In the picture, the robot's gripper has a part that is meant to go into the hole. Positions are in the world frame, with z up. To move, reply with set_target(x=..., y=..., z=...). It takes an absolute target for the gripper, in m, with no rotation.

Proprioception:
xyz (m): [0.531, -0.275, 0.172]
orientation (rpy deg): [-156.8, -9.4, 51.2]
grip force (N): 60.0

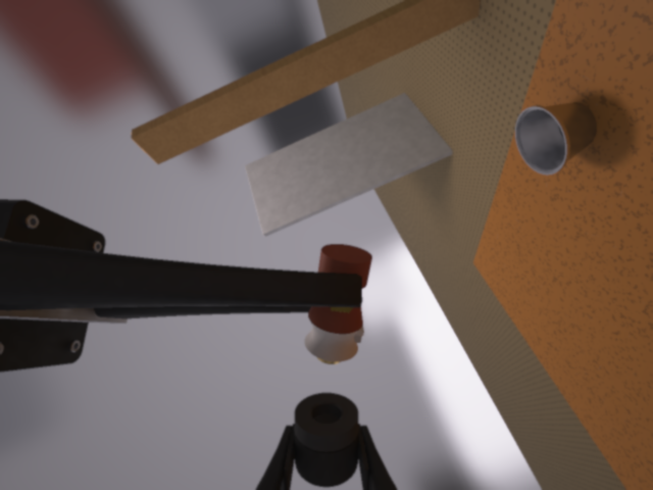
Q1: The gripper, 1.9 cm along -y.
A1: set_target(x=0.531, y=-0.294, z=0.172)
